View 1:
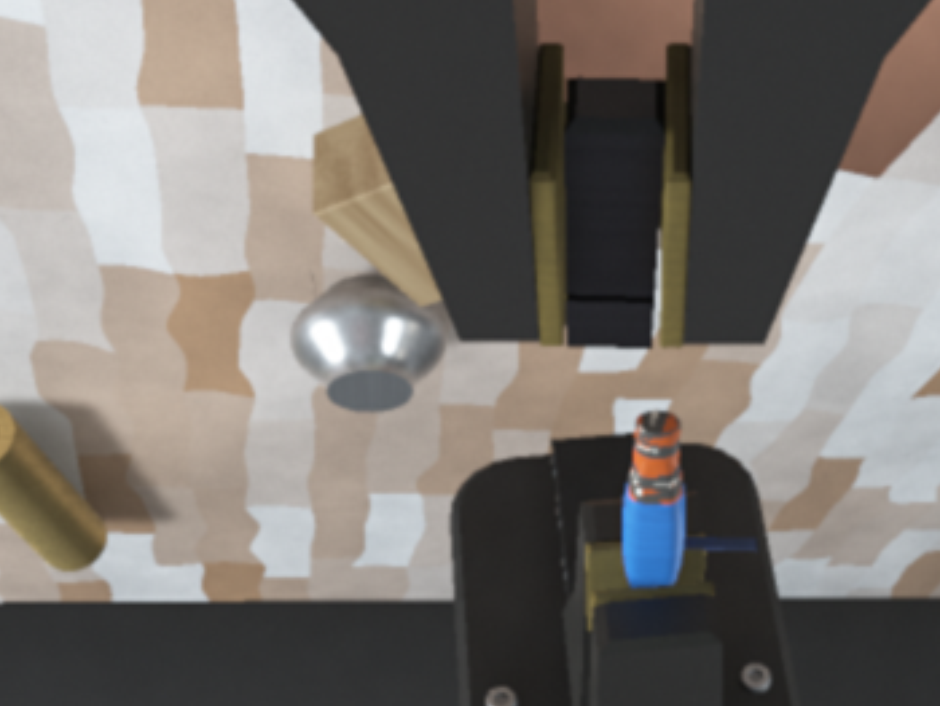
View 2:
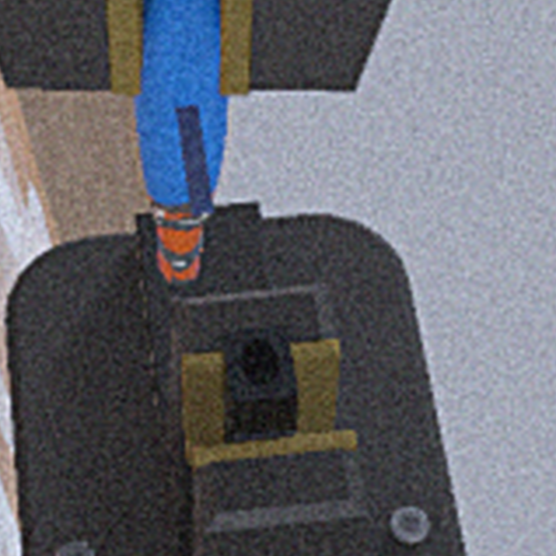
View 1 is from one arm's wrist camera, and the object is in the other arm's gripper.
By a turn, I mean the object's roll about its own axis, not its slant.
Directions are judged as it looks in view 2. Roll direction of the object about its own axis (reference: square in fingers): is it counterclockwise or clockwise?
Counterclockwise
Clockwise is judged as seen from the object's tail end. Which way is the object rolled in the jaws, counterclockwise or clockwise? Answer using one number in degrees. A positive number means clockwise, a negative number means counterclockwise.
-8
